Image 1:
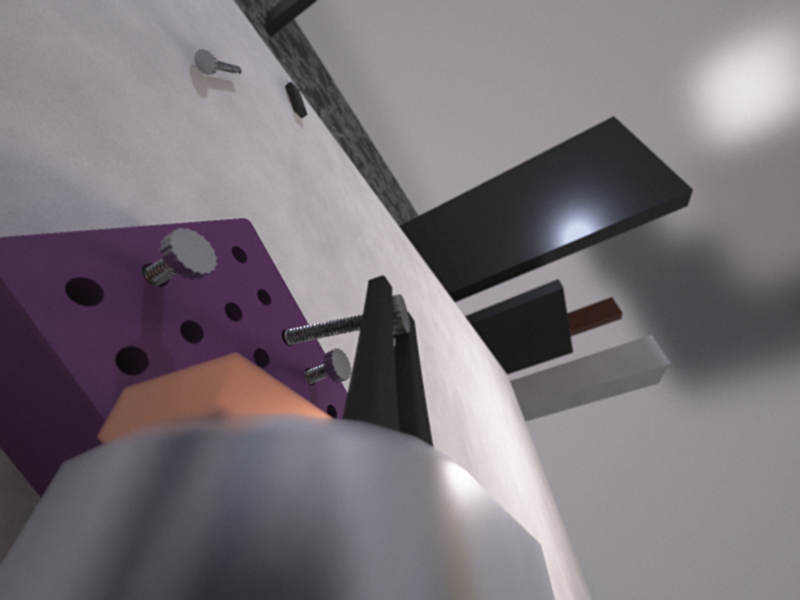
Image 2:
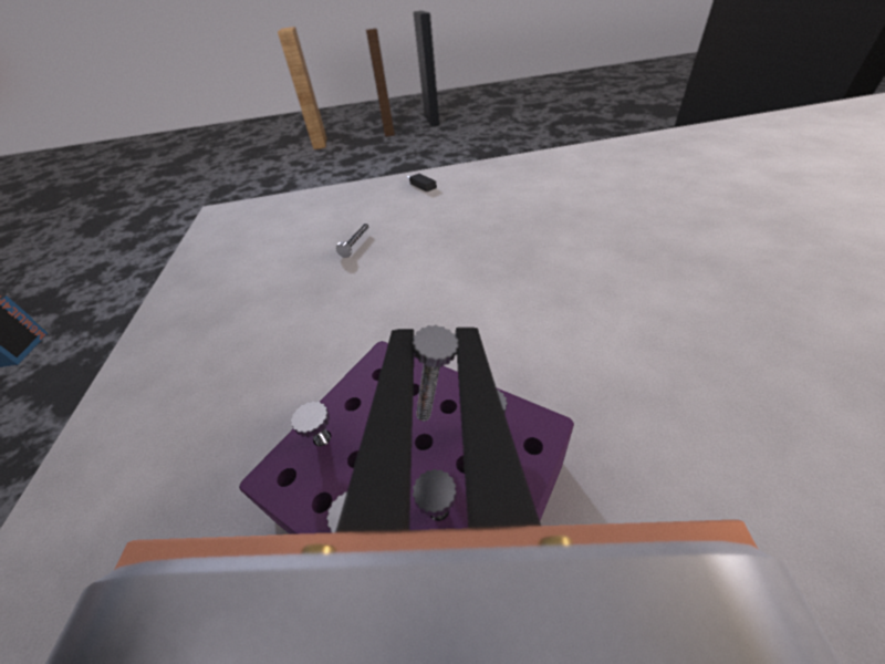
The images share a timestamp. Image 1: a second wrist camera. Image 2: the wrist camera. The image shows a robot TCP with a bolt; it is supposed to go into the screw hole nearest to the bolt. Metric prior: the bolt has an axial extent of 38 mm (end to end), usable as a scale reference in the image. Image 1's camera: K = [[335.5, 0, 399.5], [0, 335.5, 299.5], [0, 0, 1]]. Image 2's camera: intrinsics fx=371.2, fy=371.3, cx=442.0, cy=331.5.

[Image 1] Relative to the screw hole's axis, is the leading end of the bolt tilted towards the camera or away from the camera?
Towards
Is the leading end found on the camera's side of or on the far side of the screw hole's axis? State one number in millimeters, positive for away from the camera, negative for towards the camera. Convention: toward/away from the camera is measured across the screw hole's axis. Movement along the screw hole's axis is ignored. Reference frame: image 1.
4
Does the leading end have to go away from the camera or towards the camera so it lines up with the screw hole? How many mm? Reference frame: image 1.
Towards, 4 mm
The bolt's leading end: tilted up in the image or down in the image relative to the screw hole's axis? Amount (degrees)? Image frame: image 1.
Up, 12 deg
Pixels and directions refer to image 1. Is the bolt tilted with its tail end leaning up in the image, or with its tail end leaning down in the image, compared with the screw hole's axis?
Down
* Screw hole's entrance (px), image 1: [261, 358]
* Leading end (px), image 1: [288, 337]
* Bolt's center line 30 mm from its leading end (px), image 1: [377, 318]
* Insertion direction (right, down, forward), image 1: [-0.88, 0.39, 0.29]
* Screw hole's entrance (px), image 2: [423, 441]
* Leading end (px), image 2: [423, 415]
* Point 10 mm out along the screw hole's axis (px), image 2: [420, 426]
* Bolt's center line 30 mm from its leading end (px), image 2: [432, 361]
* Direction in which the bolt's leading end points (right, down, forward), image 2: [-0.12, 0.67, 0.73]
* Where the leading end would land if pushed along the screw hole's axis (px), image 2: [426, 429]
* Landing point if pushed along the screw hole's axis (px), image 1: [266, 347]
